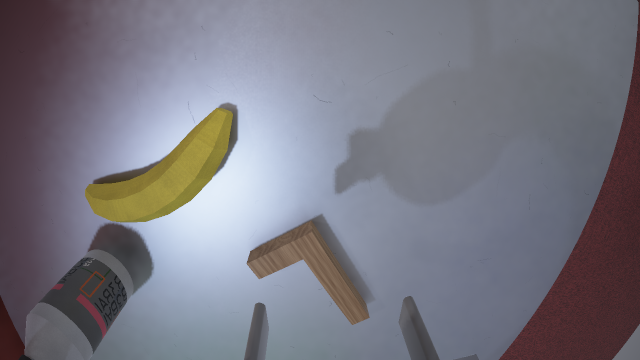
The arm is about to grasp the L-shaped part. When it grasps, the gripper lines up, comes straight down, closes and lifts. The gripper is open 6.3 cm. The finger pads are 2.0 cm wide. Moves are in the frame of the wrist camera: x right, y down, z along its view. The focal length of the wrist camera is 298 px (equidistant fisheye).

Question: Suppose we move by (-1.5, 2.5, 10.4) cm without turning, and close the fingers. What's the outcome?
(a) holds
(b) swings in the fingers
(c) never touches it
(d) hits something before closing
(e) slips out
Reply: d

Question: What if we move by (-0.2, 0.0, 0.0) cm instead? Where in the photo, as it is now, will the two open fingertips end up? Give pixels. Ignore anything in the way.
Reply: (264, 315) and (397, 309)

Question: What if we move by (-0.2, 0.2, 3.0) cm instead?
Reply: (272, 296) and (383, 292)

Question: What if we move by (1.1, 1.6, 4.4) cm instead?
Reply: (297, 308) and (396, 302)

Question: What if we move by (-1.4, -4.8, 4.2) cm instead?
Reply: (253, 207) and (361, 205)

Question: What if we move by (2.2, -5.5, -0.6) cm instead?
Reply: (313, 200) and (454, 195)

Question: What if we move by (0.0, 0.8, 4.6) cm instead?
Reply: (280, 295) and (381, 291)

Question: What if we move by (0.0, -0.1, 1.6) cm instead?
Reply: (272, 300) and (392, 295)
